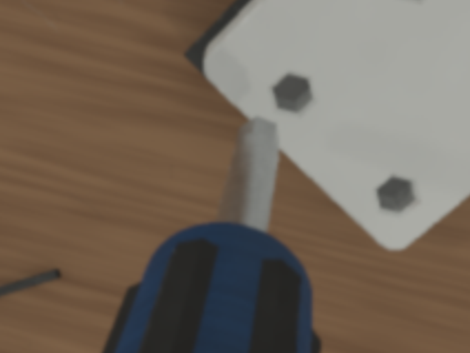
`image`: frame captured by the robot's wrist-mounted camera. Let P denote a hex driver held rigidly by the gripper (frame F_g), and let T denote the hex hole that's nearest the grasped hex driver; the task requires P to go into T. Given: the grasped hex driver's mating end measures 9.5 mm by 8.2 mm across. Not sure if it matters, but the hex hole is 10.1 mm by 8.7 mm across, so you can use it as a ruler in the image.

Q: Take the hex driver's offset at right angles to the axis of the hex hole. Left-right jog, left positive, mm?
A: -9.0 mm
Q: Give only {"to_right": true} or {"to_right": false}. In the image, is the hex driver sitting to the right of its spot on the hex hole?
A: {"to_right": false}
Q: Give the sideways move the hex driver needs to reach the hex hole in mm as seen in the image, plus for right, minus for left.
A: +9.0 mm
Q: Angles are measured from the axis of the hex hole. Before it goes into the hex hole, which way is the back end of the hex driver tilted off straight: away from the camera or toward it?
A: The back end is tilted 4° away from the camera.
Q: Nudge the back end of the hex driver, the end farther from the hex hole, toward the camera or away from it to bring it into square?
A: Toward the camera
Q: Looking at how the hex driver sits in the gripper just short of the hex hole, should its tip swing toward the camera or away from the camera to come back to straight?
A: Its tip should swing 4° away from the camera.
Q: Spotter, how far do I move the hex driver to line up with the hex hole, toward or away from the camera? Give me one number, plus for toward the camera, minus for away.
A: +3.7 mm
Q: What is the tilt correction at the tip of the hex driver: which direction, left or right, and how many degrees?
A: Left, 8°
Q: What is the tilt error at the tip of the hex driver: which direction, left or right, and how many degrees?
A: Right, 8°
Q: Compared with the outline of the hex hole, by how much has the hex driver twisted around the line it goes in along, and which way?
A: Clockwise, 6°.
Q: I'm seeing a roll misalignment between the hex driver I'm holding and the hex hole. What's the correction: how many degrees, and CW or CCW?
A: 6° CCW
